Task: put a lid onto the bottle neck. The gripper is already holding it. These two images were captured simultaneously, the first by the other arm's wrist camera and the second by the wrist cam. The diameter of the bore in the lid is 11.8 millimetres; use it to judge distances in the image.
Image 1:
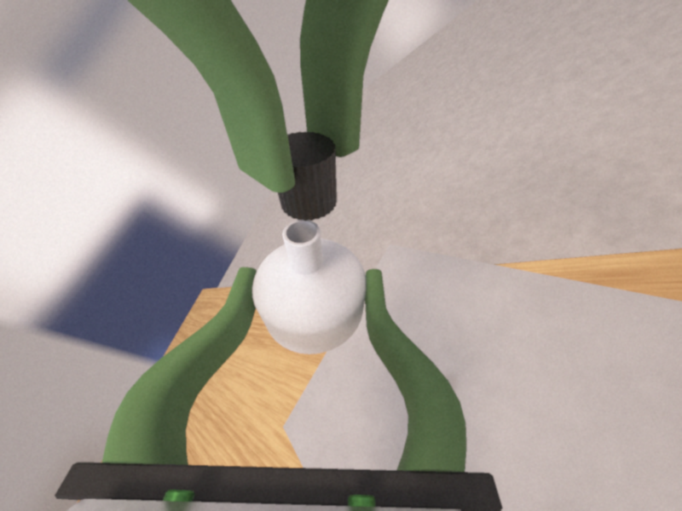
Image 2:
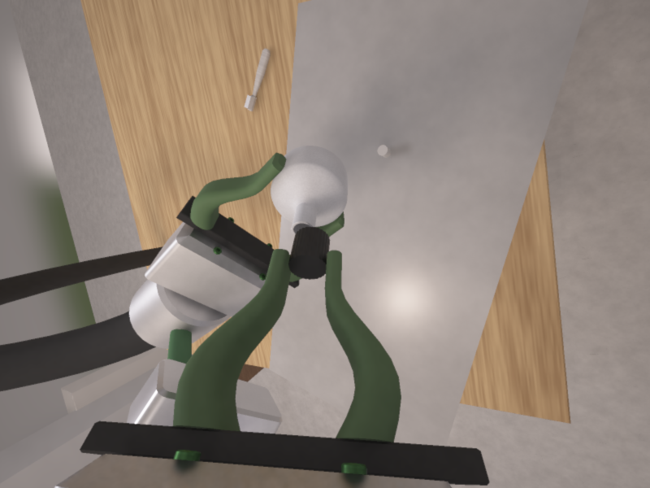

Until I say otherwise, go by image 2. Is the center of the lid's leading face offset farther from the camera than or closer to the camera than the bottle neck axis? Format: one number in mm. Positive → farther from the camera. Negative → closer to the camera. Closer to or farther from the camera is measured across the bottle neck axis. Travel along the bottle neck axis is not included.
-2.5
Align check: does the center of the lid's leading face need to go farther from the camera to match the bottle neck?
Yes
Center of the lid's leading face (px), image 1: (309, 201)
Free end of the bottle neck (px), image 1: (301, 231)
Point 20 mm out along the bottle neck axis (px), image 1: (291, 174)
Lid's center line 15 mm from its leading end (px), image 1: (302, 153)
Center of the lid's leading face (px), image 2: (312, 239)
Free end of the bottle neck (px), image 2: (302, 230)
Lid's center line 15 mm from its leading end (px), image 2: (308, 265)
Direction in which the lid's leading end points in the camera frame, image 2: [0.08, -0.72, 0.69]
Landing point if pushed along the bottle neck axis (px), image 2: (313, 228)
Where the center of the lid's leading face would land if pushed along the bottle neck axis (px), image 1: (311, 220)
